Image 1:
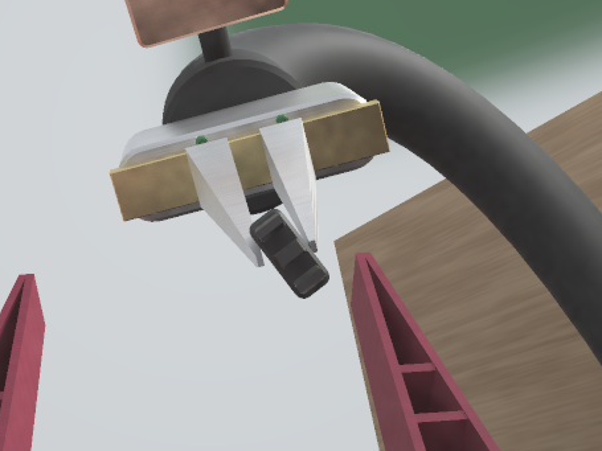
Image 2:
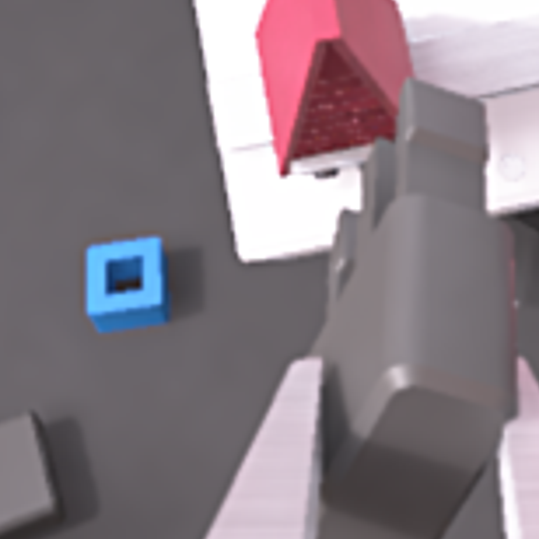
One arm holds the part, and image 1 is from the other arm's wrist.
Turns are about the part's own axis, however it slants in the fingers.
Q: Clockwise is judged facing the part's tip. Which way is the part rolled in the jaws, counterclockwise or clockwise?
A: counterclockwise
